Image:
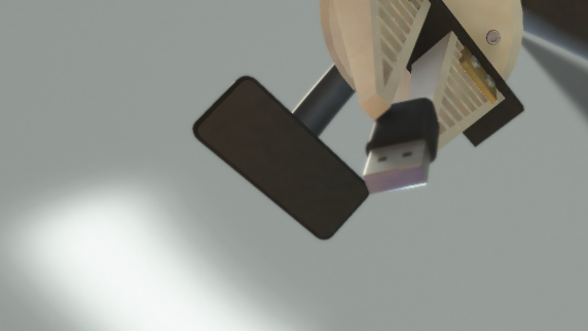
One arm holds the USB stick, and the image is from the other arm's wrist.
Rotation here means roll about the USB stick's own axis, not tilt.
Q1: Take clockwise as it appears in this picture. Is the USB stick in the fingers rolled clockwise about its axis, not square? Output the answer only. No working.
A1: yes
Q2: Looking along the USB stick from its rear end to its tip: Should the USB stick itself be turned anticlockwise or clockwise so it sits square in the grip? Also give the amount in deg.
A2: clockwise, 27 degrees
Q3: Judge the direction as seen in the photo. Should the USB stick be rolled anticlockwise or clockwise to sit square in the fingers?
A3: anticlockwise
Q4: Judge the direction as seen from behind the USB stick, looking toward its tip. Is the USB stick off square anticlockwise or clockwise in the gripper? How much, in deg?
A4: anticlockwise, 27 degrees
